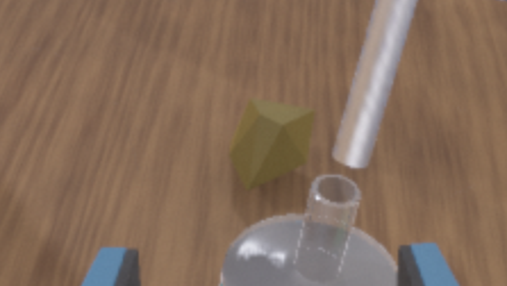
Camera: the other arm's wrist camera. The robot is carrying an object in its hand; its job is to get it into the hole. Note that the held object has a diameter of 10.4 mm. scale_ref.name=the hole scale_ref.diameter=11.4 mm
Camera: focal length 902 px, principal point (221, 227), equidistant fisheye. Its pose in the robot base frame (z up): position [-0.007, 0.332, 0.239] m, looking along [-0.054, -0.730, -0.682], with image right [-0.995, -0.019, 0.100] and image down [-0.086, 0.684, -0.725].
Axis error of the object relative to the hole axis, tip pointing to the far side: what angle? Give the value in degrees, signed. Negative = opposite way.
-19
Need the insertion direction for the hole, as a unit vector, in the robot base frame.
[0.00, 0.00, -1.00]
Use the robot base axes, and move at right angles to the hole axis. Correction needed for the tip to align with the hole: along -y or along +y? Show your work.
Move right ≈ -1.7 mm, along [-0.97, 0.23, 0.00]
Move to the far side ≈ 1.4 mm, along [-0.23, -0.97, 0.00]
y: -1.7 × 0.23 + 1.4 × -0.97 = -1.7 mm
So: -y
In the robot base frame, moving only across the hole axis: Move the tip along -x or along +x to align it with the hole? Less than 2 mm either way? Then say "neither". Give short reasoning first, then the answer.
Move right ≈ -1.7 mm, along [-0.97, 0.23, 0.00]
Move to the far side ≈ 1.4 mm, along [-0.23, -0.97, 0.00]
x: -1.7 × -0.97 + 1.4 × -0.23 = 1.3 mm
So: neither
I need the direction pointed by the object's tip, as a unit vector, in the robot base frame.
[0.12, 0.31, -0.94]
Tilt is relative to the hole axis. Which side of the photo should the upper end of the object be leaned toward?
The left.
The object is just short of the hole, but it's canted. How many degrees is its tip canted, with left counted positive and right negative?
+3°
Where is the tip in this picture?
(349, 159)
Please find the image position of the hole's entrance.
(336, 189)
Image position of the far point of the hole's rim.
(339, 177)
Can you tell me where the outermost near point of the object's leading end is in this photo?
(348, 165)
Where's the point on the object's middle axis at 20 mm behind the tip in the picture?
(369, 92)
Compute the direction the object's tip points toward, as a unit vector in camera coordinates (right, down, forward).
[-0.22, 0.88, 0.41]
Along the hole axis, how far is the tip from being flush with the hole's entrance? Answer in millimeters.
12.6 mm
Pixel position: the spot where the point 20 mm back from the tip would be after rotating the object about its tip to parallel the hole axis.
(364, 101)
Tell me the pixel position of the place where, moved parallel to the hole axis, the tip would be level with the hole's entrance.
(341, 194)
